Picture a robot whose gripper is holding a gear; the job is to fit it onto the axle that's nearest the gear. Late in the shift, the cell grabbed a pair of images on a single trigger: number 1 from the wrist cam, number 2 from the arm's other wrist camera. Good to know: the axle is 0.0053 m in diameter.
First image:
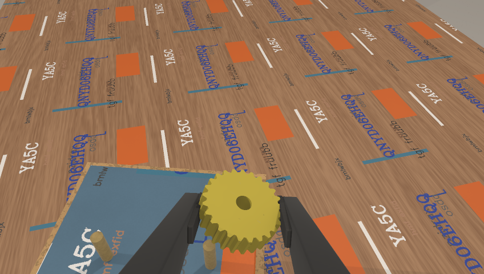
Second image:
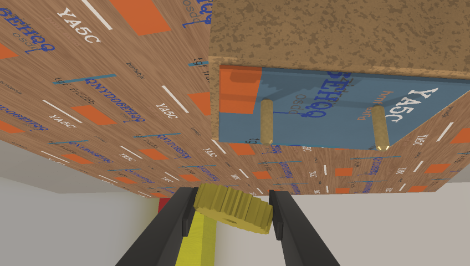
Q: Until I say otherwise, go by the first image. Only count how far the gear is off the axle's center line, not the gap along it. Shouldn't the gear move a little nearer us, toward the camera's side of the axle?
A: No
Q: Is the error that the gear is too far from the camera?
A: No
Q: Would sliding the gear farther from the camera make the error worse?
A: No
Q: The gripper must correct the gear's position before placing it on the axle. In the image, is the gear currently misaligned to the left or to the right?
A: To the right
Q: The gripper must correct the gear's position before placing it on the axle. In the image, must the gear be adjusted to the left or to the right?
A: To the left
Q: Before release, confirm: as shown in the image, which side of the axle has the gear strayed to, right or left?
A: Right
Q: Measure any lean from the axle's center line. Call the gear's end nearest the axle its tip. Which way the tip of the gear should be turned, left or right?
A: It should be turned to the right.
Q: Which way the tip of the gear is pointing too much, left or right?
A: It points too much to the left.
